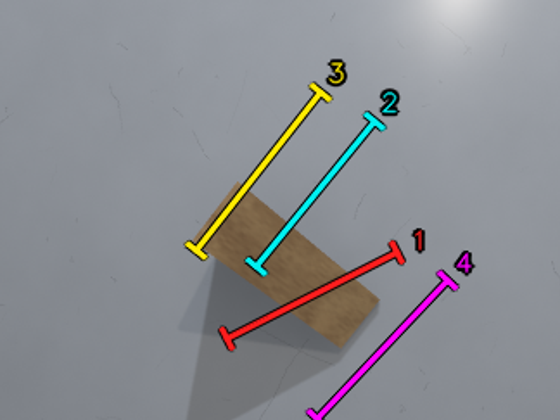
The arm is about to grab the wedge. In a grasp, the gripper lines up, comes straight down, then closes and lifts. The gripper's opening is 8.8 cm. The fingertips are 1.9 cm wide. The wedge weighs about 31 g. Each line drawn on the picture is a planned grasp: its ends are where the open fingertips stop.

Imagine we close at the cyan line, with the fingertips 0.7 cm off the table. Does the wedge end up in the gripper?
No.
